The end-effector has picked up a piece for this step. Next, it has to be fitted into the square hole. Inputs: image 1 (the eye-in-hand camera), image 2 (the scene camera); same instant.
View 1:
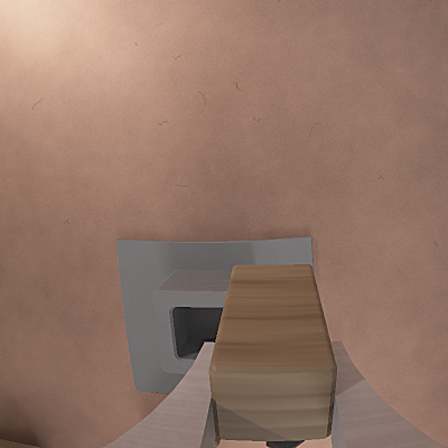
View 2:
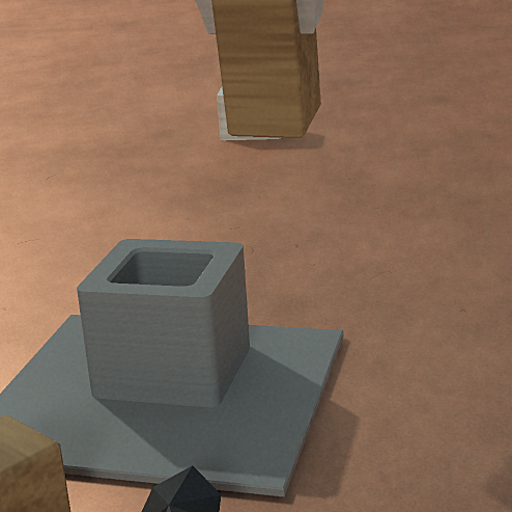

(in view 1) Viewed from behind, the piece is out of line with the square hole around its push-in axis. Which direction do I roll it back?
Counterclockwise
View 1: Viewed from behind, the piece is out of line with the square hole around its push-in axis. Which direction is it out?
Clockwise
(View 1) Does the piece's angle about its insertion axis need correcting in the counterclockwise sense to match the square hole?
Yes.
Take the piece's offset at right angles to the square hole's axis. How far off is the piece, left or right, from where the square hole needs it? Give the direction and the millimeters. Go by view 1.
17.8 mm right
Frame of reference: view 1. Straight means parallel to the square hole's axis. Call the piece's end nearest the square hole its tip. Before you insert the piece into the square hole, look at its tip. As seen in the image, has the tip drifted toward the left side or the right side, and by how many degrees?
The left side, 3 degrees
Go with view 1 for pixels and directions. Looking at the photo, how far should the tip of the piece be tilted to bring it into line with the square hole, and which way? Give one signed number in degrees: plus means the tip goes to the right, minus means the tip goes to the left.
3°
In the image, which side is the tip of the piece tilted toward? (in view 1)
Left
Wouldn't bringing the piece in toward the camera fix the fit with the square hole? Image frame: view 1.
No
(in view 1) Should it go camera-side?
No.
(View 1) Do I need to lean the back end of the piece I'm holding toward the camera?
Yes.
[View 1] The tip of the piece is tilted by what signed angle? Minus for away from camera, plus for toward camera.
+10°
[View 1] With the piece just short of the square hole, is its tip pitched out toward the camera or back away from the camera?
Out toward the camera
